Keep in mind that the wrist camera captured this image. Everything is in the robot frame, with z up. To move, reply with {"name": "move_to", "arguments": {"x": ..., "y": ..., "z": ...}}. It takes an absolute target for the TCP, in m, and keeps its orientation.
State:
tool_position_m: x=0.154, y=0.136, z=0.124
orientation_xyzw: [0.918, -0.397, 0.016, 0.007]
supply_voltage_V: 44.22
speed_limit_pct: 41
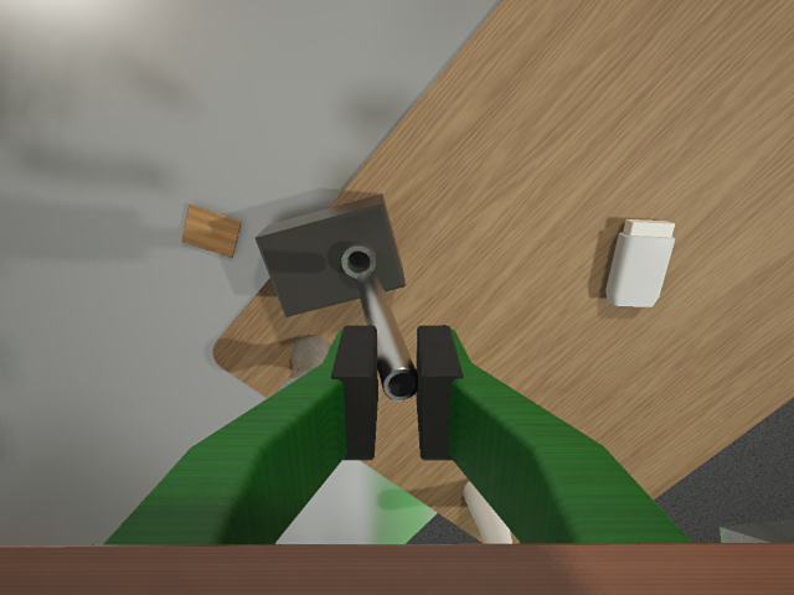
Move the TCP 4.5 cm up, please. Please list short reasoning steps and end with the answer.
Now at x=0.154, y=0.136, z=0.124
Move by x=0.000, y=0.000, z=0.045
x: 0.154 + 0.000 = 0.154
y: 0.136 + 0.000 = 0.136
z: 0.124 + 0.045 = 0.169
=> {"name": "move_to", "arguments": {"x": 0.154, "y": 0.136, "z": 0.169}}
